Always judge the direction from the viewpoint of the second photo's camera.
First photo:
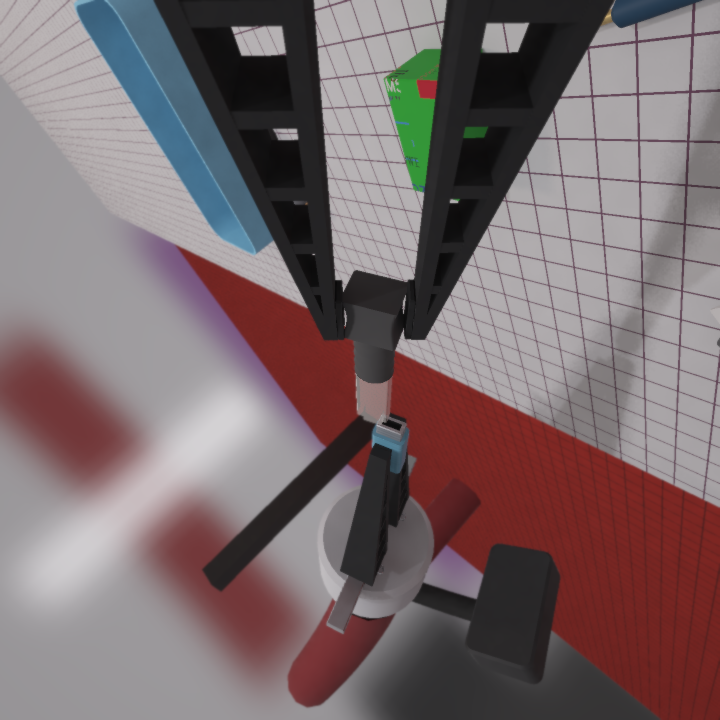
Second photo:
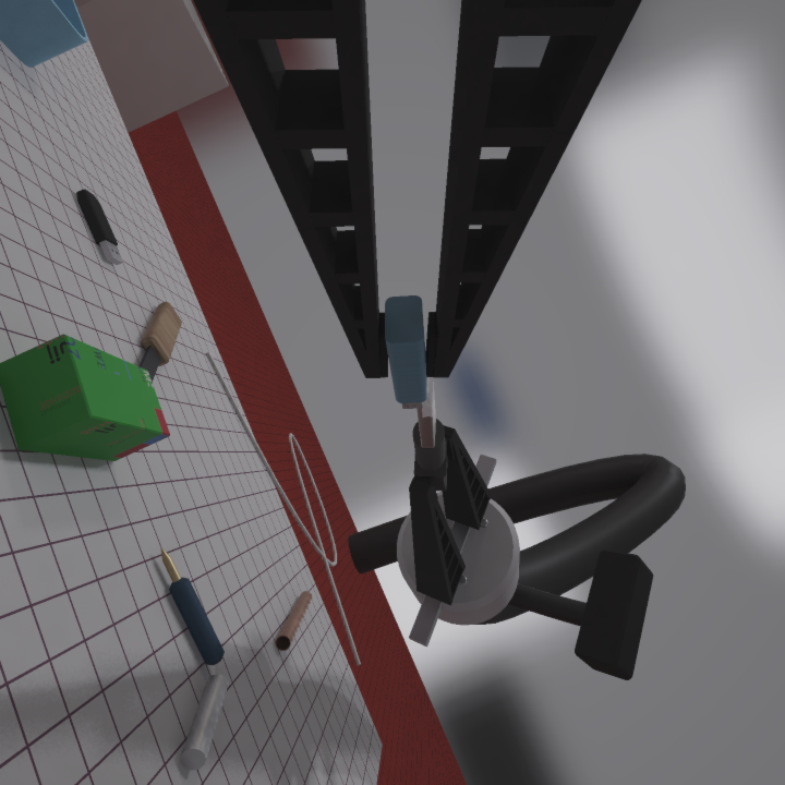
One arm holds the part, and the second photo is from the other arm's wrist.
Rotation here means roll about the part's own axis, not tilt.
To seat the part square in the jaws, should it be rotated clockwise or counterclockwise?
Clockwise
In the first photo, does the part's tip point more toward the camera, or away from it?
Away
